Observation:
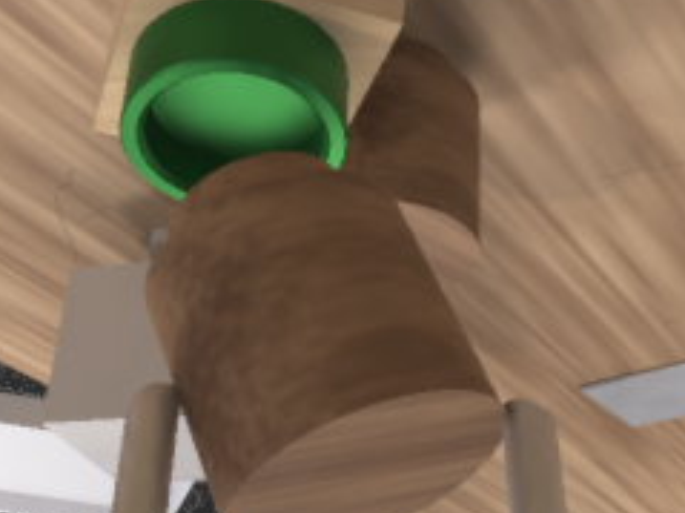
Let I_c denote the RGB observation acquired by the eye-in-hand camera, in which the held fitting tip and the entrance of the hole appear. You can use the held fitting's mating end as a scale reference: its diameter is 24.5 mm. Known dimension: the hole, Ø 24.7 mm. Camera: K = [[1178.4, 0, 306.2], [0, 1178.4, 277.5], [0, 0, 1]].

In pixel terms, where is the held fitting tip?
(254, 215)
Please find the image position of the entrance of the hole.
(233, 142)
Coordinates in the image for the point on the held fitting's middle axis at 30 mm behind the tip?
(339, 410)
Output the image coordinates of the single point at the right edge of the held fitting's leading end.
(338, 197)
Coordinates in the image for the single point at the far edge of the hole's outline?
(229, 199)
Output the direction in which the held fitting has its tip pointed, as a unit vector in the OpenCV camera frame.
[-0.34, -0.77, 0.54]
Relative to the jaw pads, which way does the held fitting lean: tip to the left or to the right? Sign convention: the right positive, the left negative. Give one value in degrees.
-22
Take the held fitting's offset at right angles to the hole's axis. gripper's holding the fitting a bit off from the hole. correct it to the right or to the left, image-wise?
to the left
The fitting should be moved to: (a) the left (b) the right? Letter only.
a
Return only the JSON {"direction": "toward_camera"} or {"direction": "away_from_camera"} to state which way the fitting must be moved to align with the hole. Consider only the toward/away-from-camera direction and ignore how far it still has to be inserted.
{"direction": "away_from_camera"}
